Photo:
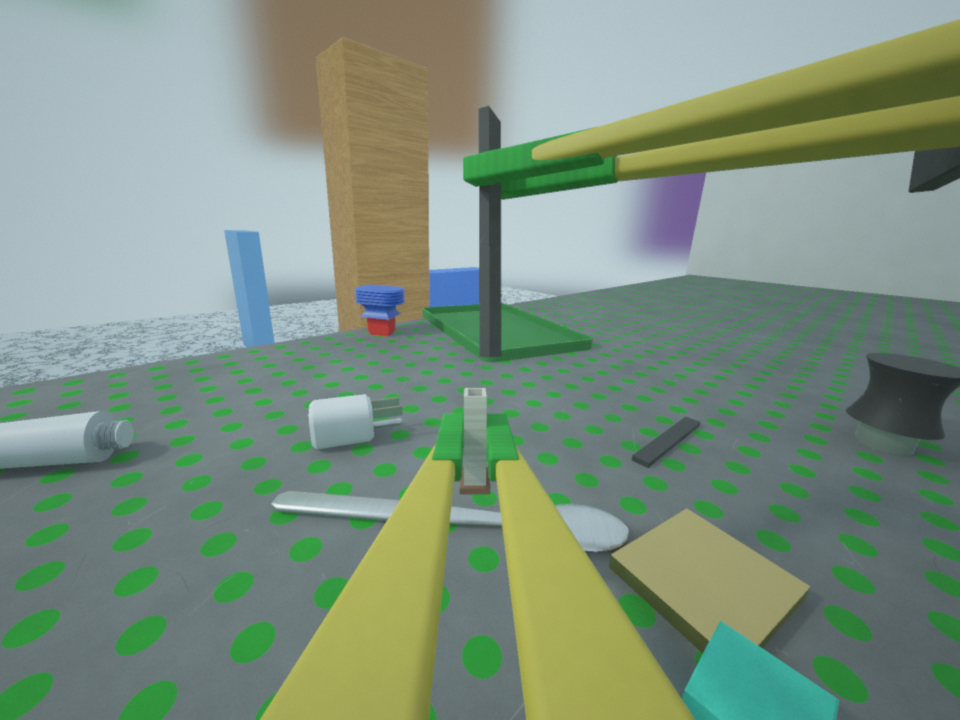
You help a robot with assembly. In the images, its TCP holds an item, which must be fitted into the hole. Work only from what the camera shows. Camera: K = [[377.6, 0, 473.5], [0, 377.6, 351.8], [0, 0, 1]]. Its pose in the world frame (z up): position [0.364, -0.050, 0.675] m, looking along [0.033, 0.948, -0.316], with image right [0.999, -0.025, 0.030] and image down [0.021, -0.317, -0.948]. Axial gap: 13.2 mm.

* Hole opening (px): (475, 392)
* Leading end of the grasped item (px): (490, 356)
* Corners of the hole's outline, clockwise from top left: (468, 388), (481, 388), (482, 395), (467, 395)
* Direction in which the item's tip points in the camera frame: [0.00, 1.00, 0.03]
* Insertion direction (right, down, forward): [0.00, 0.99, 0.11]
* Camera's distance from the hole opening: 13.4 cm
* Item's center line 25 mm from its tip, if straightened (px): (491, 281)
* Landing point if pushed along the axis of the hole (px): (490, 395)
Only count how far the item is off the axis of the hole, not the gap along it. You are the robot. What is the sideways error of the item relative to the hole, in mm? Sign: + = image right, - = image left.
+5.4 mm
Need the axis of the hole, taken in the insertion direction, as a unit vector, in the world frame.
[0.02, -0.21, -0.98]
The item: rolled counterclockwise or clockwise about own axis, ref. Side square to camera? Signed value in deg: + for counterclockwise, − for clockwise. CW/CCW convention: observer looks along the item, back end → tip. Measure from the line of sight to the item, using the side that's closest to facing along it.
-24
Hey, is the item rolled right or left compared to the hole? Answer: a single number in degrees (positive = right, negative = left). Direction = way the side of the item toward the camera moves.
-27
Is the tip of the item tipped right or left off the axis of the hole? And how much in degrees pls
0°
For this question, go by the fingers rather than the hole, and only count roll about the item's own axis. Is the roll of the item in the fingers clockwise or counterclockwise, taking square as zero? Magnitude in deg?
Counterclockwise, 5°
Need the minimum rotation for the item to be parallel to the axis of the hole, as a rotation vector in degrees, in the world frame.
[5, 0, 0]
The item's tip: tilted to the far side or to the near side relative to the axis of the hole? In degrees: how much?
Near side, 5°
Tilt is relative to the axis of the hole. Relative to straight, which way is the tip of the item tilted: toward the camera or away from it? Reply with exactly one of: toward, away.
toward
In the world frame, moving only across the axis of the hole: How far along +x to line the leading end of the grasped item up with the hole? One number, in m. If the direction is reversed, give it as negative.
-0.0051
